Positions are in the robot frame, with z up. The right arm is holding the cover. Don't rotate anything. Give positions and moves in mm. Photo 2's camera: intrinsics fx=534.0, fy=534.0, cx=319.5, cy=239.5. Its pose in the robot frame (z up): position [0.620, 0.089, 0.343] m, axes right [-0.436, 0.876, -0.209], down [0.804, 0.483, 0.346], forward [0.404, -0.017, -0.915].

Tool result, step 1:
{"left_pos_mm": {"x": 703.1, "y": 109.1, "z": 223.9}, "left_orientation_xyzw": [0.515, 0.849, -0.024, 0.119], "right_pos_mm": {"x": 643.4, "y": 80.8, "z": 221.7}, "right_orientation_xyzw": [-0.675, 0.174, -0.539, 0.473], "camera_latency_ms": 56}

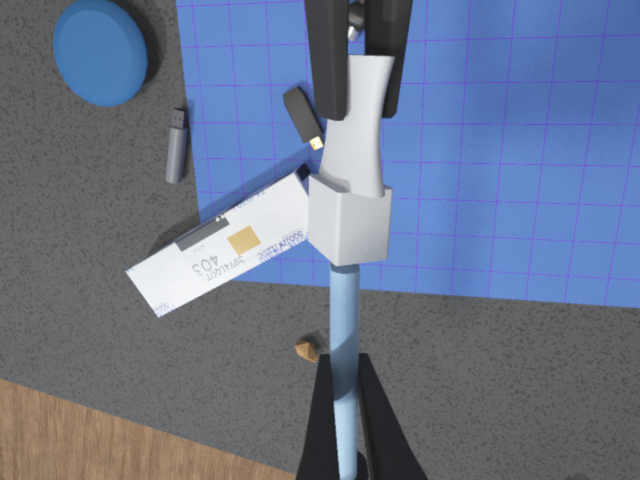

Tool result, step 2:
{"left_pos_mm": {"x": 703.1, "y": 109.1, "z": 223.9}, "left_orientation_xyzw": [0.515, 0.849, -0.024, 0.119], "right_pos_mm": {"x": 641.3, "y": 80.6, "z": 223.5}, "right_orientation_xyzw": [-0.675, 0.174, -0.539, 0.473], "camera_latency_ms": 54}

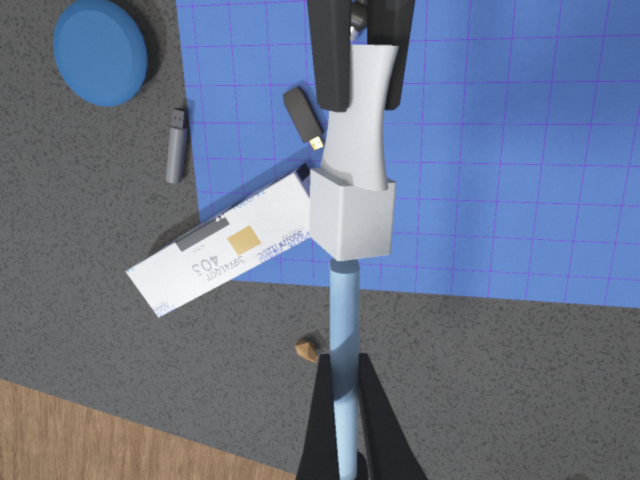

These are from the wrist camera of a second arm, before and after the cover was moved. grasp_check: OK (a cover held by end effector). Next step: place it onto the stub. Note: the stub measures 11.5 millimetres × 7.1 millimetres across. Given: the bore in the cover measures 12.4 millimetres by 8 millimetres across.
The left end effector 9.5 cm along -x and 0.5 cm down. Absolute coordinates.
{"x": 608.1, "y": 109.1, "z": 218.9}
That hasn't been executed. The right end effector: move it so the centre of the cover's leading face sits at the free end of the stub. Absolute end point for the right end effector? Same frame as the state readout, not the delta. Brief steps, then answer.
Now at {"x": 641.3, "y": 80.6, "z": 223.5}
Move by {"x": 4.3, "y": 1.5, "z": 1.7}
x: 641.3 + 4.3 = 645.6
y: 80.6 + 1.5 = 82.1
z: 223.5 + 1.7 = 225.2
Answer: {"x": 645.6, "y": 82.1, "z": 225.2}
